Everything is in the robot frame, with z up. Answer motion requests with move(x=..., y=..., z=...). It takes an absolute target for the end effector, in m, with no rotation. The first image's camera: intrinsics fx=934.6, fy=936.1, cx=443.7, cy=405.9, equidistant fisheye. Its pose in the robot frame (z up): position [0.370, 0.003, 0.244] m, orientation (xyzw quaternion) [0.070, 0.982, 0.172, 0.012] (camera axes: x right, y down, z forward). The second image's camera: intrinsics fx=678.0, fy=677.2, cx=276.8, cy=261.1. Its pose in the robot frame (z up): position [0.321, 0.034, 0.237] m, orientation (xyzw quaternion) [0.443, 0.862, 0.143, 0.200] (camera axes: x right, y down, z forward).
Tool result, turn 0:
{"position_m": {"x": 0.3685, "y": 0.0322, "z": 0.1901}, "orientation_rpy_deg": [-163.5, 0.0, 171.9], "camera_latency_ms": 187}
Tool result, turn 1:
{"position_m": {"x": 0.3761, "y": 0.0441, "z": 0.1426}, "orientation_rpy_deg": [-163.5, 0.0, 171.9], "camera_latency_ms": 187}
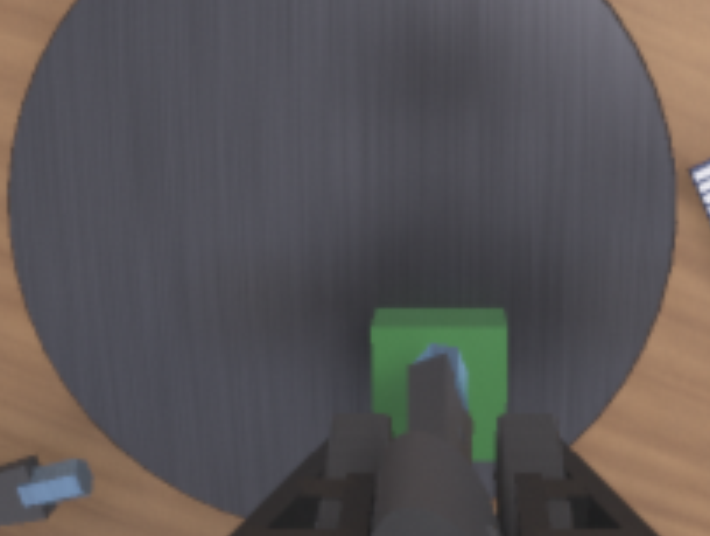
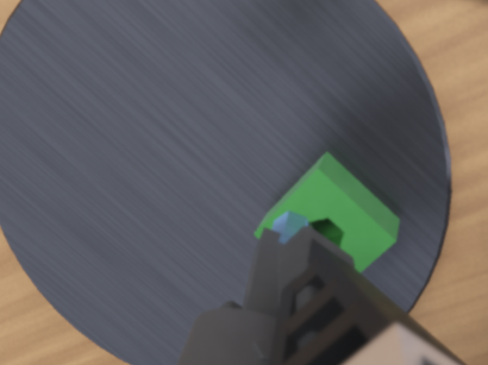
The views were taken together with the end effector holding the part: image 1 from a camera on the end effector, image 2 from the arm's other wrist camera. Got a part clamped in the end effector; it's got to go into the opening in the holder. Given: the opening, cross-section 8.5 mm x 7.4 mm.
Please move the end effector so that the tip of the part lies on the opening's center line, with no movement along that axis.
move(x=0.3772, y=0.0509, z=0.1426)
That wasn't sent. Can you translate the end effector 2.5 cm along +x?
move(x=0.4011, y=0.0441, z=0.1426)
